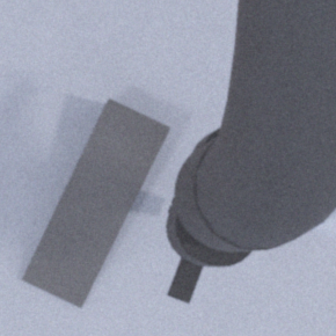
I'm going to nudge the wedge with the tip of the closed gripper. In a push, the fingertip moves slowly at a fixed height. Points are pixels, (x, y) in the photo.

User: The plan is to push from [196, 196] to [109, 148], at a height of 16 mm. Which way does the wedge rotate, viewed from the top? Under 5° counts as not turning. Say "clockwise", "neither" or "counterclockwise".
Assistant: counterclockwise
